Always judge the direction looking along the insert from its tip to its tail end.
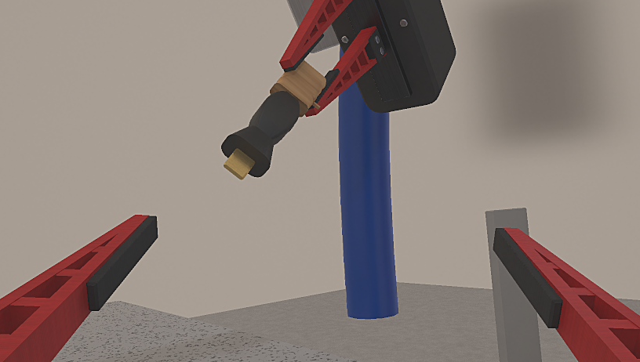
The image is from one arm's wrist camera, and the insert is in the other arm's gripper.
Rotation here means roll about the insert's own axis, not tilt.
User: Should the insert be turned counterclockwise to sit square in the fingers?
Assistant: no

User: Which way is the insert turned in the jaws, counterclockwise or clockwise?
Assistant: counterclockwise
